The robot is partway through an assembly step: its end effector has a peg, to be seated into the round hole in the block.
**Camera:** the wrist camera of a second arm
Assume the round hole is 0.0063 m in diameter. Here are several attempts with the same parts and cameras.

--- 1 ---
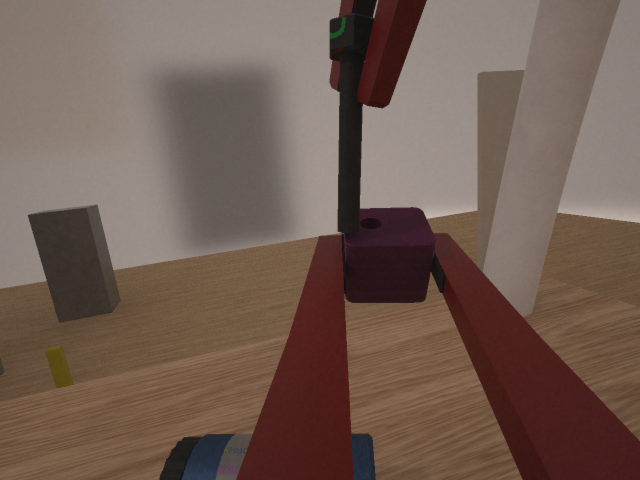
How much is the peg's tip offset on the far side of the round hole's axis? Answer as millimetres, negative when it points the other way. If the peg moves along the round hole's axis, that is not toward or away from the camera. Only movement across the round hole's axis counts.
-6.9
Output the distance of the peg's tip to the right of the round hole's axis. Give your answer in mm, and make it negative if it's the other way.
-6.3
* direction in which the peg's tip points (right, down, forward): [0.00, 0.98, 0.21]

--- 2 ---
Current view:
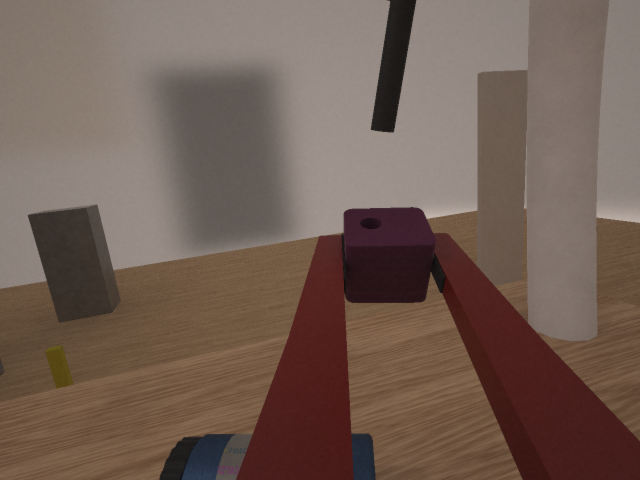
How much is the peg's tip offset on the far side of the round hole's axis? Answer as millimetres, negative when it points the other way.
+3.3
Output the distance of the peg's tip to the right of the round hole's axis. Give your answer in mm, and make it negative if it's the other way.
+1.8
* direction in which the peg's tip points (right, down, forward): [-0.12, 0.96, 0.24]

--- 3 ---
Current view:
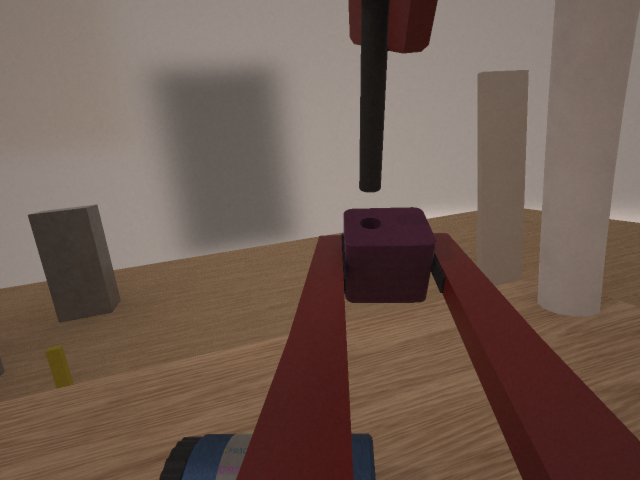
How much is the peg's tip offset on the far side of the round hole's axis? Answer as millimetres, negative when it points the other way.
+1.4
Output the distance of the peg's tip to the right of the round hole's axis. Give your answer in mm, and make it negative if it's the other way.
-0.7
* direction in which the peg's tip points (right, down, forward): [0.06, 0.84, 0.54]

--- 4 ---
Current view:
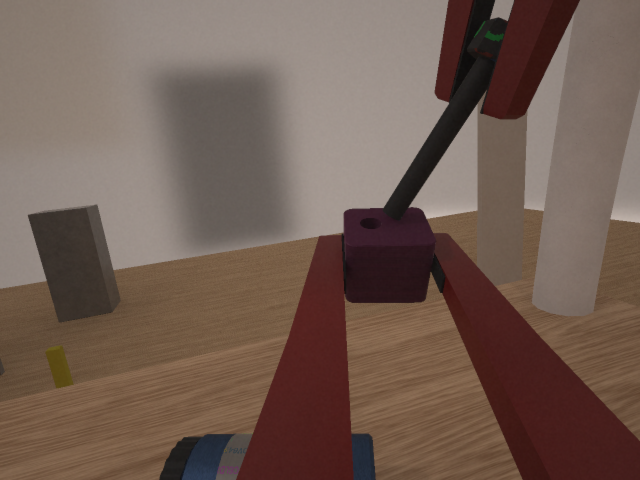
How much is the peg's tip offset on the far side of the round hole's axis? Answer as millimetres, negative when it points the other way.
+2.9
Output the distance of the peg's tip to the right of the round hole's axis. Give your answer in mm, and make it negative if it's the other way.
+5.8
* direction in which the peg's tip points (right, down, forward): [-0.44, 0.80, 0.41]

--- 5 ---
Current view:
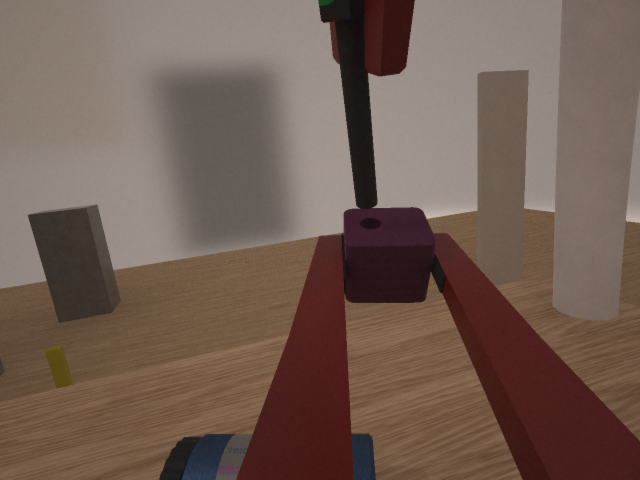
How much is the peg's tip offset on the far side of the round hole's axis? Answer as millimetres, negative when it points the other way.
-1.2
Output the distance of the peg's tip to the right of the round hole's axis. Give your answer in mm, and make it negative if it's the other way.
-1.4
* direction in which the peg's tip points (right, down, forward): [0.17, 0.80, 0.57]

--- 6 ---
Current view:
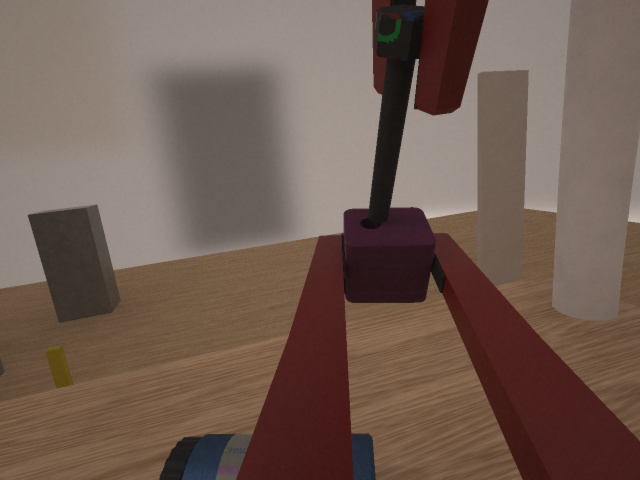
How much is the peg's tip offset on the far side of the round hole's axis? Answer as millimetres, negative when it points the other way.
+2.5
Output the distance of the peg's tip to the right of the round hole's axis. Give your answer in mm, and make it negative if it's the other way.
+2.0
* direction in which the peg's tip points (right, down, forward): [0.02, 0.73, 0.69]

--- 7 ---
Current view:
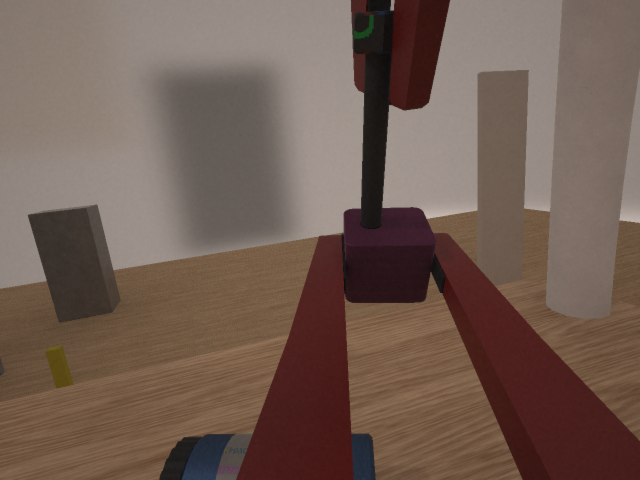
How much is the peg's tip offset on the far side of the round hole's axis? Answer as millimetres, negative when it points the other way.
0.0
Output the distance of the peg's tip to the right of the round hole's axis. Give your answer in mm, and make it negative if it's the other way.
0.0
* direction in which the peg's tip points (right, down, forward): [0.05, 0.83, 0.55]

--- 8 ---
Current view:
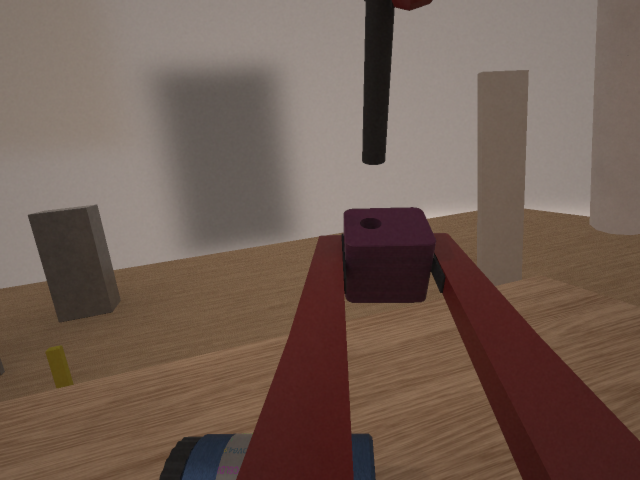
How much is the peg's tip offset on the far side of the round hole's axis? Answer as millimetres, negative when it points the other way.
-0.1
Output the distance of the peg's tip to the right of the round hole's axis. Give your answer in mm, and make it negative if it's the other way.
-0.1
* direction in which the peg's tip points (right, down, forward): [0.06, 0.83, 0.56]
